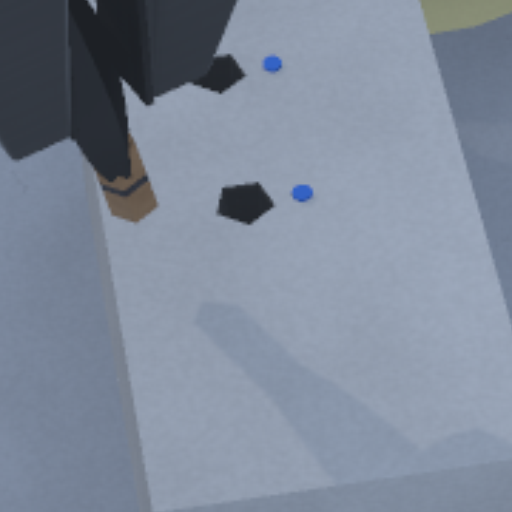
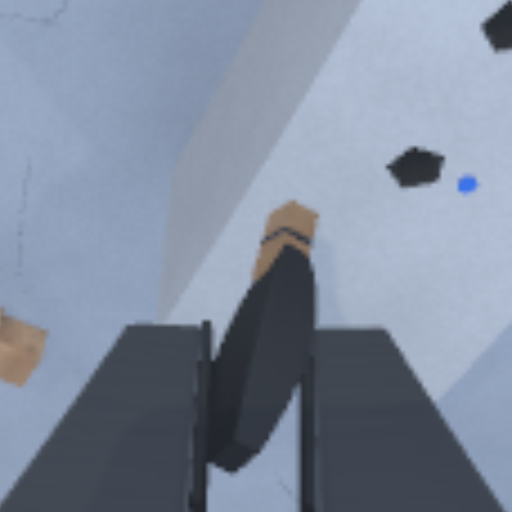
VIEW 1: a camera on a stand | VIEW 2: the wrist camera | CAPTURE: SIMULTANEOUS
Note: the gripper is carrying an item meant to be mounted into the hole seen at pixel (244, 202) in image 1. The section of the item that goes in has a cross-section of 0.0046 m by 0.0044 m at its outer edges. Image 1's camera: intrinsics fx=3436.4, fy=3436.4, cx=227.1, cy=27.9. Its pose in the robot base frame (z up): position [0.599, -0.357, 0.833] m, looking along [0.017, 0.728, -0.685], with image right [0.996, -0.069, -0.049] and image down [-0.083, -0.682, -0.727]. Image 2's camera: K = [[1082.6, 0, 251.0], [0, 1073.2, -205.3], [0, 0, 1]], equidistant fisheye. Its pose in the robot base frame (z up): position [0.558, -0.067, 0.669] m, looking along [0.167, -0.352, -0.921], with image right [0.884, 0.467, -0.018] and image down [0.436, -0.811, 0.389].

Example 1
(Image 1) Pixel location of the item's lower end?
(135, 206)
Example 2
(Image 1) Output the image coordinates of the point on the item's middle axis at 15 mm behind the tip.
(95, 98)
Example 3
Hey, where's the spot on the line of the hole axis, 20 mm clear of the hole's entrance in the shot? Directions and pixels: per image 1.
(234, 54)
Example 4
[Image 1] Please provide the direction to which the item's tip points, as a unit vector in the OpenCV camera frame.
[0.23, 0.69, 0.68]
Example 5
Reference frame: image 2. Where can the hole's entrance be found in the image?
(416, 168)
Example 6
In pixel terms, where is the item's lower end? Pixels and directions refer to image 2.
(294, 218)
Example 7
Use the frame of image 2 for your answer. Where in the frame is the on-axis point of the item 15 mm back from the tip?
(266, 332)
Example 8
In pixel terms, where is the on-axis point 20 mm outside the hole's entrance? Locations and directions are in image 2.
(439, 323)
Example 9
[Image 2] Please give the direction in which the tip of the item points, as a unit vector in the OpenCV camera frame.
[0.18, -0.31, 0.93]
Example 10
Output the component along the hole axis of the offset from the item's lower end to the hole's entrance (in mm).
6.7
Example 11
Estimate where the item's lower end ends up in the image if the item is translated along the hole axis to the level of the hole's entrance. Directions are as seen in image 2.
(294, 170)
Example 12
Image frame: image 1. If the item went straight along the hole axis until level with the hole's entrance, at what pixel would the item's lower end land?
(140, 254)
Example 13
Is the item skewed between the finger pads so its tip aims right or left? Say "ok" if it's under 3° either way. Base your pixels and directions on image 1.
Right
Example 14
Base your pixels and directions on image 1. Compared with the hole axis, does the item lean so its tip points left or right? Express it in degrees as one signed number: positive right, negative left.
11
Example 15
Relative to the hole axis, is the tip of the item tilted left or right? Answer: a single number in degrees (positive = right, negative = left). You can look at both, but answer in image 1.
11
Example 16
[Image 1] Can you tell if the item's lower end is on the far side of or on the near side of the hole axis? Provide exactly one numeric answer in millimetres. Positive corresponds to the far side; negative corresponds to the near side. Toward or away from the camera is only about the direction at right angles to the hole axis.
-5.7
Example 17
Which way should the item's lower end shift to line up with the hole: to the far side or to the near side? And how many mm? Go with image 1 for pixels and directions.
5.7 mm to the far side
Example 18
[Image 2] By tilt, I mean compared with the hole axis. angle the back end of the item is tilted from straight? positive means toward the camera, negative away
+6°
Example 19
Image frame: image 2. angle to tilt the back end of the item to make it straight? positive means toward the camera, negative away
-6°
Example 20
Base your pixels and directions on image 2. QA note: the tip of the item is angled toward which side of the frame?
Right
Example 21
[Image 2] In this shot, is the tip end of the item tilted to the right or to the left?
It's tilted to the right.
